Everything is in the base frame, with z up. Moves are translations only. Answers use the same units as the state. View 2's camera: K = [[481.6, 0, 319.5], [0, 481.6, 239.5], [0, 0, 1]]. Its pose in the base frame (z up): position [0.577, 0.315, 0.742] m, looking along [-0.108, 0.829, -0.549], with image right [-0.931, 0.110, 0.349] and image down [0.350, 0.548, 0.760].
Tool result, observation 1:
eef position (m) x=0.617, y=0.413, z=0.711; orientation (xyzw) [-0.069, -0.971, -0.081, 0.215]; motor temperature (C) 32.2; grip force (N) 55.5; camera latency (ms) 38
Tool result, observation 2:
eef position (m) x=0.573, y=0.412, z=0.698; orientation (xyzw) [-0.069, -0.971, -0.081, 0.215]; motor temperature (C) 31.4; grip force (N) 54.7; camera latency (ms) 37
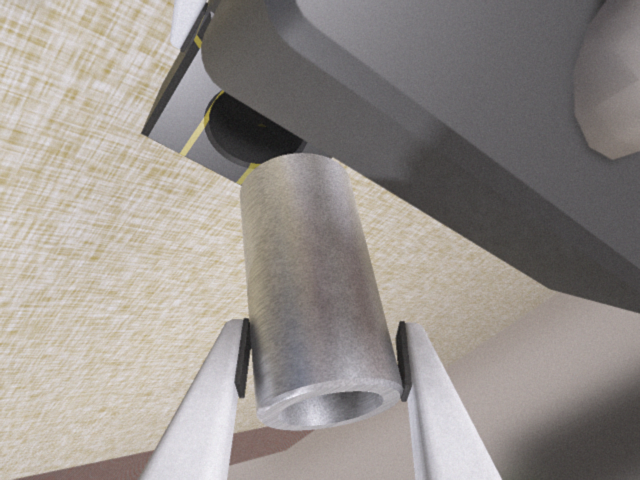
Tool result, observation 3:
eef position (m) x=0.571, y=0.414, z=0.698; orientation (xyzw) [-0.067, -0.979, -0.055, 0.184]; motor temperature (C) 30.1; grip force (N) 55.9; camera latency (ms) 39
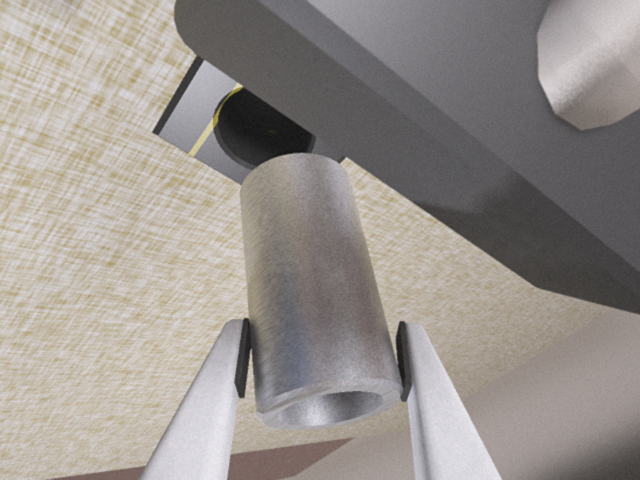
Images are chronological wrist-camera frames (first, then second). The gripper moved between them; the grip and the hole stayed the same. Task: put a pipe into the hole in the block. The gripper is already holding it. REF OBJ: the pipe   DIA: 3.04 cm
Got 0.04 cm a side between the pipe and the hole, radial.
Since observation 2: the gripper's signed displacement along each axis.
x=-0.002, y=0.002, z=0.000
